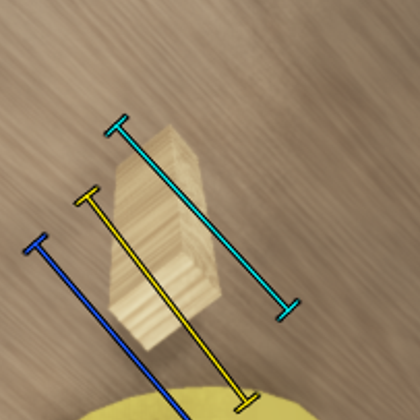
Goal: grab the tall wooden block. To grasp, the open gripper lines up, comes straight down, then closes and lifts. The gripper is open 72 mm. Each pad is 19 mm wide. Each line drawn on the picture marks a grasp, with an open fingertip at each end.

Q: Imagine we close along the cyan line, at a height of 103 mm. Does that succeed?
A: Yes
